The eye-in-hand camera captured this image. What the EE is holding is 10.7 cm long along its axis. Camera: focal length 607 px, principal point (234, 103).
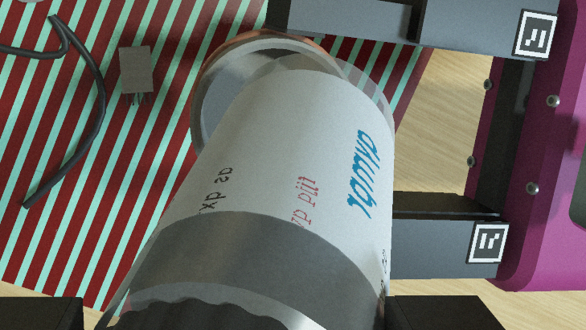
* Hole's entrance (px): (274, 123)
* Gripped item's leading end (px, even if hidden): (311, 126)
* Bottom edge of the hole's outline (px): (273, 195)
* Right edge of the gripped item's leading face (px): (386, 135)
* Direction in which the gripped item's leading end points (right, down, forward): [0.25, -0.41, 0.88]
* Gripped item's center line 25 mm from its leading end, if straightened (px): (324, 147)
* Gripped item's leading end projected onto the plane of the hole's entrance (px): (303, 112)
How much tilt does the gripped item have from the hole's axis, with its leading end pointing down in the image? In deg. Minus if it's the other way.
-14.9
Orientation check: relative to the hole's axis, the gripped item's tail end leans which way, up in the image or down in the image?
Down
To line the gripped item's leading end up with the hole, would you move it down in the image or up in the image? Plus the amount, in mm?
3.5 mm down
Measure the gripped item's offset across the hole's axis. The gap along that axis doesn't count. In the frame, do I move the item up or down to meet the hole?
down
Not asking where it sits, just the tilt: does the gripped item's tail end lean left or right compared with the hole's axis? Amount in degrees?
14.5 degrees left
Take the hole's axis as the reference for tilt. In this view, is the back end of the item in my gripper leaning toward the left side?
Yes
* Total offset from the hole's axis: 9.7 mm
